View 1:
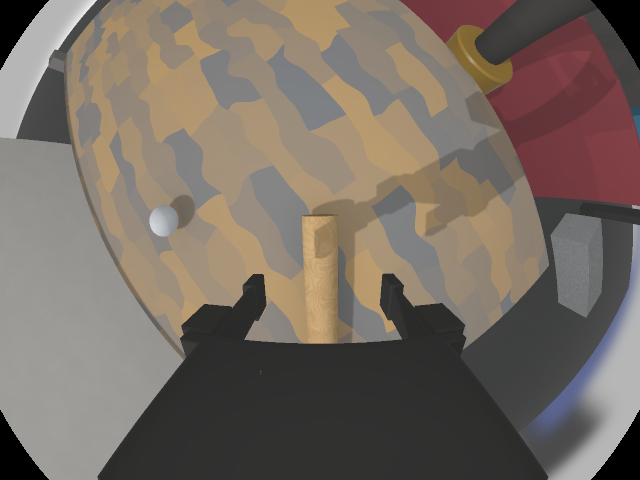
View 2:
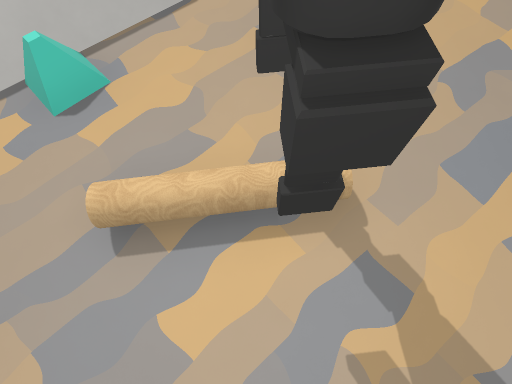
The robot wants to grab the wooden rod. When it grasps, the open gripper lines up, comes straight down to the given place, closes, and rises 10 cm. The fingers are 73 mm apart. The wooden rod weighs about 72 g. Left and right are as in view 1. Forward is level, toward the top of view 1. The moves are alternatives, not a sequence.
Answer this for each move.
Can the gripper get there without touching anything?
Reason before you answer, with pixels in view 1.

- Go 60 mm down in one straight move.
Path of the gripper's tip: (323, 291) to (323, 264)
Height above the table: 77 mm to 16 mm
Nothing is in the way.
Answer: Yes.

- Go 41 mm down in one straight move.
Path of the gripper's tip: (323, 291) to (323, 271)
Height above the table: 77 mm to 36 mm
Nothing is in the way.
Answer: Yes.
